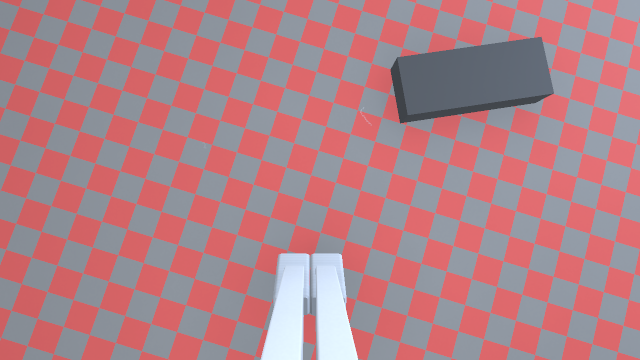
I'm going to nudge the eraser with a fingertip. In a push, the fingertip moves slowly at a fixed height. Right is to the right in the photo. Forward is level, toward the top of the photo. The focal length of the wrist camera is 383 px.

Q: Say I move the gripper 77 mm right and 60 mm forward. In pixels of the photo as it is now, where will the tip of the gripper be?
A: (529, 89)

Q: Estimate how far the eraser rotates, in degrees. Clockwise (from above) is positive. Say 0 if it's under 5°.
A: -14
